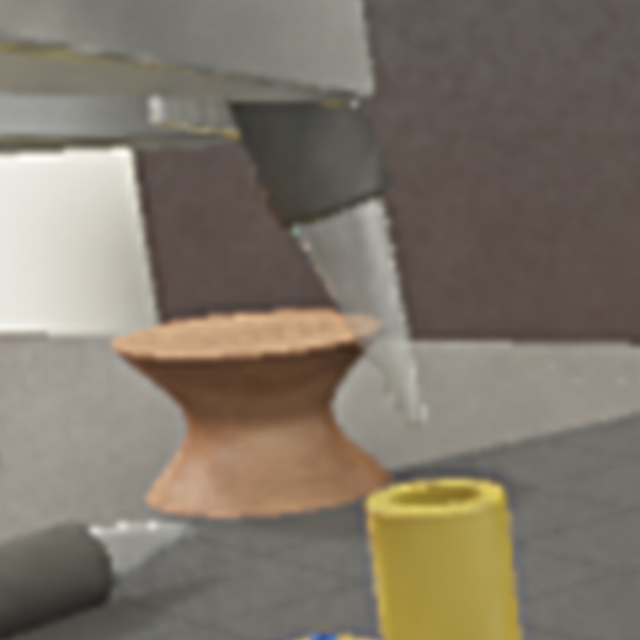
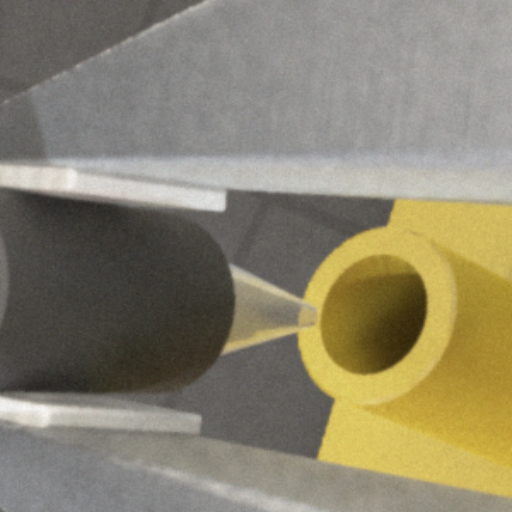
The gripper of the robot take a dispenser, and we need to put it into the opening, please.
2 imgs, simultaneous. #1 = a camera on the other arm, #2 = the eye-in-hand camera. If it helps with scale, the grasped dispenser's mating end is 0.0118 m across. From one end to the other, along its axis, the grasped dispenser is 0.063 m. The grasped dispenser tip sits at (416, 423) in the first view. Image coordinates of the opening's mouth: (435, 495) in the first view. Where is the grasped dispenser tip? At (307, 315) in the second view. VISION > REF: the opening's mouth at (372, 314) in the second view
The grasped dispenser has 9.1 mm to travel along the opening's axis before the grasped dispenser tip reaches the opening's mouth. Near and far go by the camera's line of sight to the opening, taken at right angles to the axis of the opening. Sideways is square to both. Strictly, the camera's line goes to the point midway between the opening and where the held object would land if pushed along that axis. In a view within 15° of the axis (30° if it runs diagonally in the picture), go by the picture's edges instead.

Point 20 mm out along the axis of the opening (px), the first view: (418, 339)
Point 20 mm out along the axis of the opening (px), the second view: (256, 260)
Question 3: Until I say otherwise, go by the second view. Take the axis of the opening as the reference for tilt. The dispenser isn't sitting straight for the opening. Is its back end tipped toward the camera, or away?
Toward
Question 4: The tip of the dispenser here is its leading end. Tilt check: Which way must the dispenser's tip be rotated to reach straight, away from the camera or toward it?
The tip must be rotated 12.1° toward the camera.
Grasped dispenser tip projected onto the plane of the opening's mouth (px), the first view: (424, 492)
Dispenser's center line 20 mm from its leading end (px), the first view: (358, 270)
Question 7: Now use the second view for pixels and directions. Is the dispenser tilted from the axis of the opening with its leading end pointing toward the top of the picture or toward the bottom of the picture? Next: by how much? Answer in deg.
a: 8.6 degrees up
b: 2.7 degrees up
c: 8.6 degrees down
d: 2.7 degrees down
a
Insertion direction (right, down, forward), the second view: [0.69, 0.24, 0.68]
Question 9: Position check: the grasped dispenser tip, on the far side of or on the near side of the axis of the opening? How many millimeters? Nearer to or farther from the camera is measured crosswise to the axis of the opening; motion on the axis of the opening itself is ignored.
0 mm
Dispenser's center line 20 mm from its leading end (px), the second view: (204, 307)
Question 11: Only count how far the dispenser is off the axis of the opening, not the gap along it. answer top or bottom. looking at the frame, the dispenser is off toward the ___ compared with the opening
bottom
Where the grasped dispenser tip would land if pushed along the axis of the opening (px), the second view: (359, 338)
